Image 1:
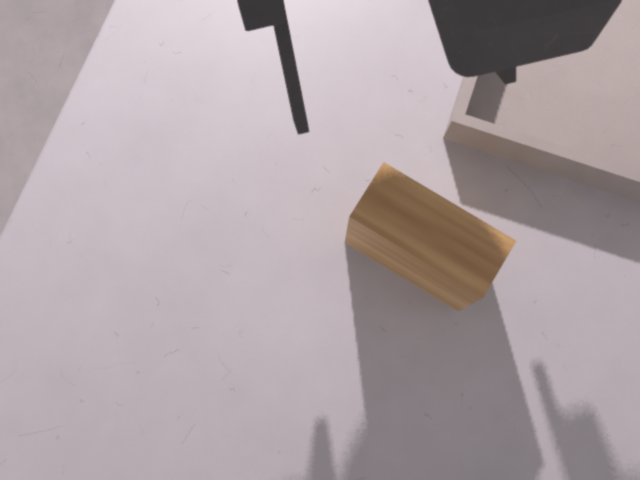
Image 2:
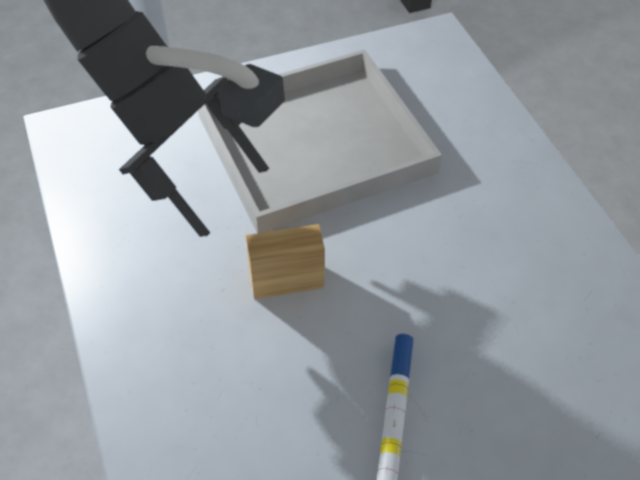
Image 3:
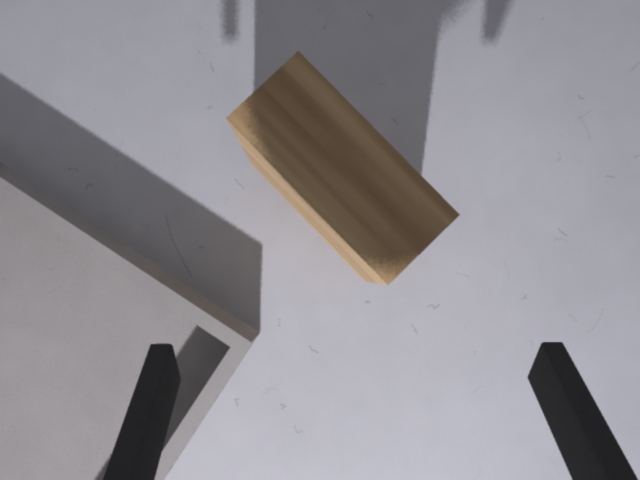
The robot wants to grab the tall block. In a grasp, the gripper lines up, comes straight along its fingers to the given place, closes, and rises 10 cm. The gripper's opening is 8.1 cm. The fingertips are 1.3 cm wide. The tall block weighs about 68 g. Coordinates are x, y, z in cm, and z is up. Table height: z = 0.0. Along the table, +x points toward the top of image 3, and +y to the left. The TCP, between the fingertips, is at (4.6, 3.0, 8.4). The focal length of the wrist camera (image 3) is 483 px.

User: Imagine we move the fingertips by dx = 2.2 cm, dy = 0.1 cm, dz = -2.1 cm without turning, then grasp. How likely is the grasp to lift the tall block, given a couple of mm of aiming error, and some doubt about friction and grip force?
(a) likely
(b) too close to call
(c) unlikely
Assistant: c

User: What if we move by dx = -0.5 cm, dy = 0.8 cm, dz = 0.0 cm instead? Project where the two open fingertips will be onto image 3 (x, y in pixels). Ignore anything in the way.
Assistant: (139, 384) and (498, 382)

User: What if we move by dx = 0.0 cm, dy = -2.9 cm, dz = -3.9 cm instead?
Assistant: (308, 338) and (569, 337)
